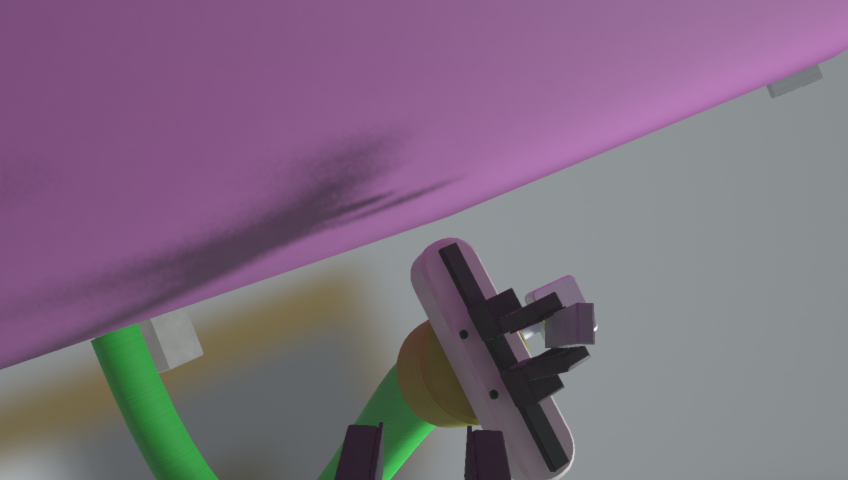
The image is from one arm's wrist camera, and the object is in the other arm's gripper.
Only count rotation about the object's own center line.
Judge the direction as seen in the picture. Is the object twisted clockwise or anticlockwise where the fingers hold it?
Clockwise

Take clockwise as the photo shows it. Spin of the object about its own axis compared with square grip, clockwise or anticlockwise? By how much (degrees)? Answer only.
28.8° clockwise

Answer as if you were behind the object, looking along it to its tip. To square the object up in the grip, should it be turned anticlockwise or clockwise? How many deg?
28.8° clockwise

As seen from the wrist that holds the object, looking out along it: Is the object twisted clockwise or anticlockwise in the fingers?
Anticlockwise
